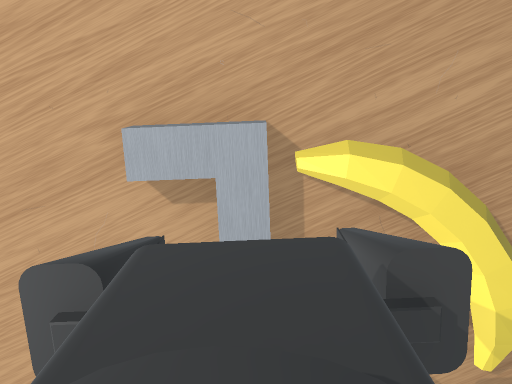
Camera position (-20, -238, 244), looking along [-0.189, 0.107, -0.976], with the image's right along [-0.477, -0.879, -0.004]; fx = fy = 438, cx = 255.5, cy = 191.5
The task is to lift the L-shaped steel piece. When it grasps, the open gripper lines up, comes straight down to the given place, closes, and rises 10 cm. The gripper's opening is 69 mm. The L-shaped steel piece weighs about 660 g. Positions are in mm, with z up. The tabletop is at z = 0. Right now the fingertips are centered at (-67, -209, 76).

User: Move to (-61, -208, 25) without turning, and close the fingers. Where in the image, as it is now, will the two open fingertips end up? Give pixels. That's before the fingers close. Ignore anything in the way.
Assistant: (177, 198) and (311, 193)

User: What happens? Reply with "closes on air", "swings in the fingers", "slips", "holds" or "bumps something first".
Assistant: closes on air
